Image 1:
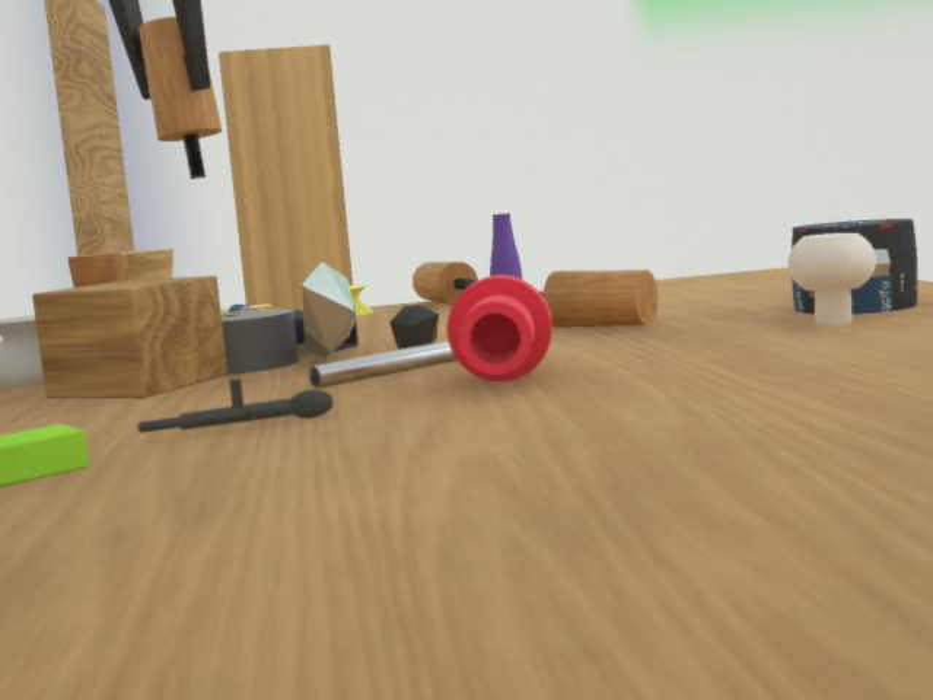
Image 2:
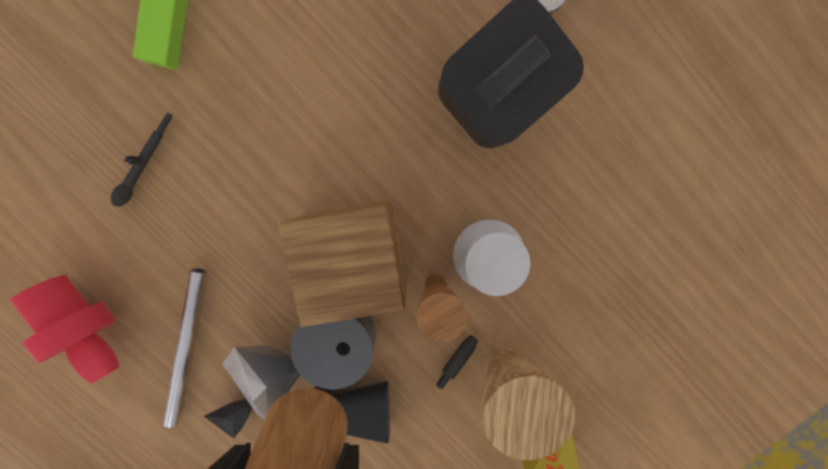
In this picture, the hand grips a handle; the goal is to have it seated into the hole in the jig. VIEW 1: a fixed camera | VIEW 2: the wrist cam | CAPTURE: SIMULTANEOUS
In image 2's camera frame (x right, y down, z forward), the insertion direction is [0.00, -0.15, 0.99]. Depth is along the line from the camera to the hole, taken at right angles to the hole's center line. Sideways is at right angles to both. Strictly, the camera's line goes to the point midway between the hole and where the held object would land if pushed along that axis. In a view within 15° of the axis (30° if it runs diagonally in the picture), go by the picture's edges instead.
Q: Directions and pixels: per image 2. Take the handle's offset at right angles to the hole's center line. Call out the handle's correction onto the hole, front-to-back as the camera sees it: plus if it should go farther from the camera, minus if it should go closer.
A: +10 mm
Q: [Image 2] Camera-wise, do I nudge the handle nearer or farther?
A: farther
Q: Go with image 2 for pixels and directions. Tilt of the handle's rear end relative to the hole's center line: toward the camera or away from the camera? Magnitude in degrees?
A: toward, 3°
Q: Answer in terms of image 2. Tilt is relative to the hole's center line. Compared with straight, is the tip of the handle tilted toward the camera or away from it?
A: The tip is tilted 3° away from the camera.
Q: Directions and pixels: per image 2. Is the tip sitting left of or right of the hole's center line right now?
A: left
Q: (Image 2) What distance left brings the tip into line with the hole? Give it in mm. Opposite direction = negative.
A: -4
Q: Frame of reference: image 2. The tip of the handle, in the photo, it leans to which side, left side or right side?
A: left
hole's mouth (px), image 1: (230, 315)
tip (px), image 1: (198, 177)
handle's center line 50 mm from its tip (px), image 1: (178, 72)
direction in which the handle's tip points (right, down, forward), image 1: [0.17, 0.98, 0.08]
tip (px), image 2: (314, 396)
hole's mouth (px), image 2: (343, 348)
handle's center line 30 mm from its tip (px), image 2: (301, 443)
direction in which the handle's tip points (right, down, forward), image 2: [-0.11, -0.14, 0.98]
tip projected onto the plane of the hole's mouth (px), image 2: (343, 332)
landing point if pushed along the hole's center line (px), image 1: (214, 318)
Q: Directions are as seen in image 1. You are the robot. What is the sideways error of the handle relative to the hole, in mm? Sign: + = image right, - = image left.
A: -8 mm
